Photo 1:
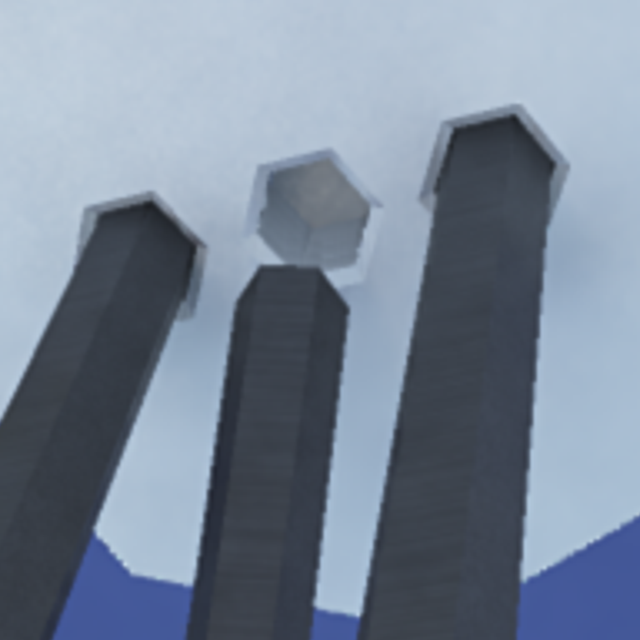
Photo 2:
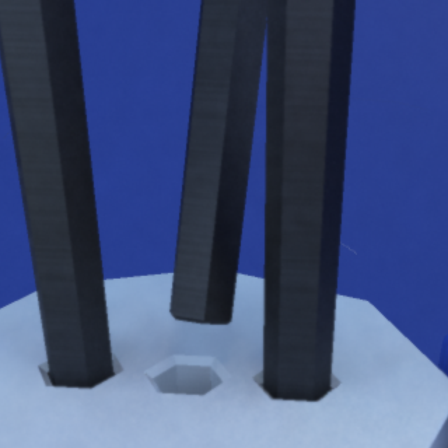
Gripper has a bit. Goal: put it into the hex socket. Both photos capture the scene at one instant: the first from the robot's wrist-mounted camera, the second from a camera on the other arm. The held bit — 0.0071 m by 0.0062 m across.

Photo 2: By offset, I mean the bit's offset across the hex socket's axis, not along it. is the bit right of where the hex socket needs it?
yes

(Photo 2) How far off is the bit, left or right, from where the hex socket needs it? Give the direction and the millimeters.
1.5 mm right

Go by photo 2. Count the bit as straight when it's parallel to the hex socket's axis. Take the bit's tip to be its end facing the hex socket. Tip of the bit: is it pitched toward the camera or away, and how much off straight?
Toward, 19°

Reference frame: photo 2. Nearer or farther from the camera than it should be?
farther

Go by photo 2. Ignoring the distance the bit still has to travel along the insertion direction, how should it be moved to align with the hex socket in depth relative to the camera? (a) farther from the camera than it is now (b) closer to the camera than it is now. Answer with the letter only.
b

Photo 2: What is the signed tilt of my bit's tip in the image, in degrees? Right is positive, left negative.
-8°
